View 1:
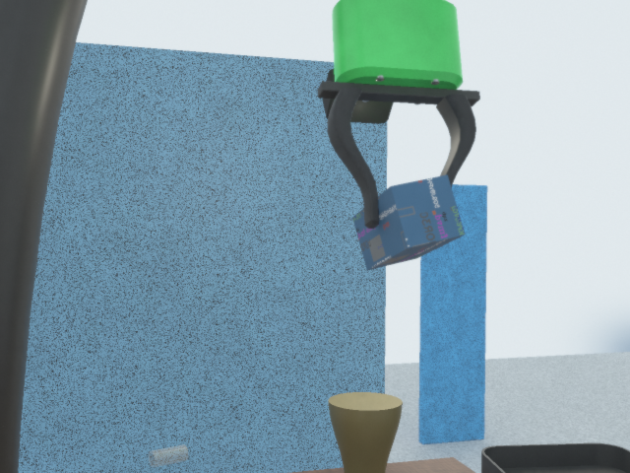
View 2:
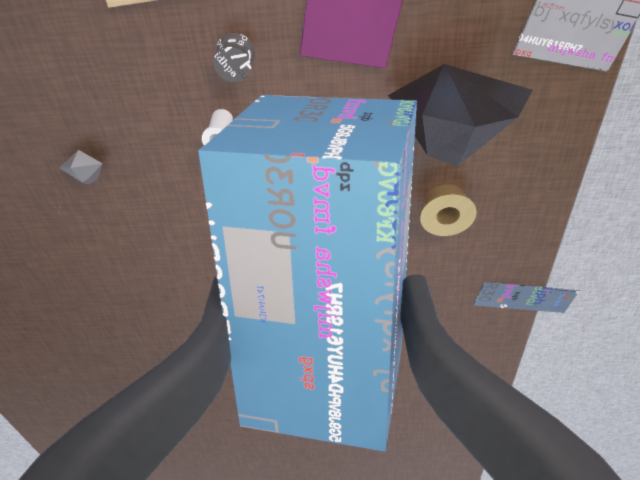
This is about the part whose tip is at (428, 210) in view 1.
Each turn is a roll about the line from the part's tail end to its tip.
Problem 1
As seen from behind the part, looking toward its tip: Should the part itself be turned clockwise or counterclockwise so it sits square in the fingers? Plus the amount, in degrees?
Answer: 13° counterclockwise
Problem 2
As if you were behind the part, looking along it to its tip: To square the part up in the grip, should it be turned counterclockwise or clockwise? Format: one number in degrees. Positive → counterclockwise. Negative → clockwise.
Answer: 13
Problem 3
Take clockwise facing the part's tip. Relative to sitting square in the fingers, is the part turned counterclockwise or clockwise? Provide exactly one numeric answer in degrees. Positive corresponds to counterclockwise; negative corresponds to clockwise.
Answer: 13
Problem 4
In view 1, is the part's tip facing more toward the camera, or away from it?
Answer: toward
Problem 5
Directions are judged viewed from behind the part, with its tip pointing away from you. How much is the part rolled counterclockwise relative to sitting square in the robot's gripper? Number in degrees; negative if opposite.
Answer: -13
